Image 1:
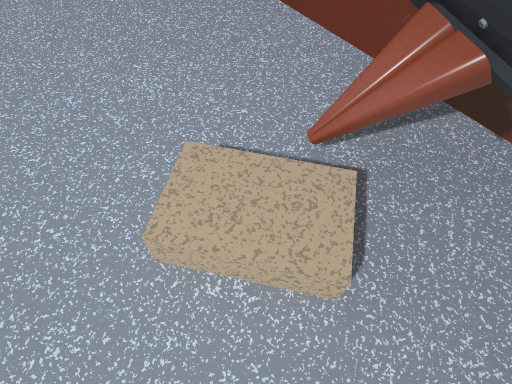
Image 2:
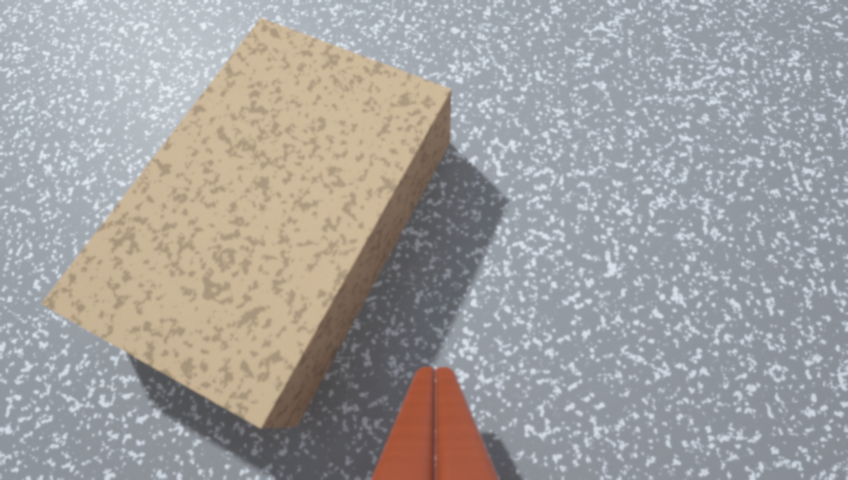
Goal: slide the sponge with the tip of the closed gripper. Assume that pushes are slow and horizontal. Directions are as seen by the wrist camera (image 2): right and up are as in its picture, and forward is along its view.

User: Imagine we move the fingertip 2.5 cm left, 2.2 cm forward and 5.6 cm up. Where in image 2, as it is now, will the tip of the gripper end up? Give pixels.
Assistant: (354, 173)

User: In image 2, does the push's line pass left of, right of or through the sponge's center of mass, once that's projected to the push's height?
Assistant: Right of it

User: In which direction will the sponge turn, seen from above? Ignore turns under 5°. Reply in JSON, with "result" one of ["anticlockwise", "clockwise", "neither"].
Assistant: {"result": "anticlockwise"}
